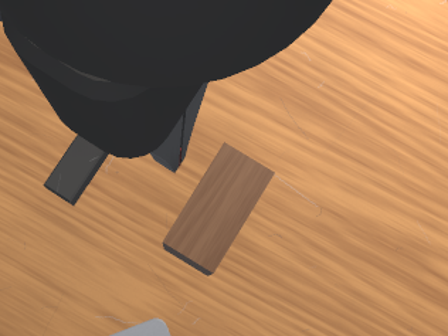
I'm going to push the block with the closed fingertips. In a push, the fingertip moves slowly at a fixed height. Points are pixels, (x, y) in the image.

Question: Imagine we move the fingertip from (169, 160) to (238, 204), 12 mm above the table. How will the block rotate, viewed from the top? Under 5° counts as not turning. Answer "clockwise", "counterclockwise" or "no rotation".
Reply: clockwise
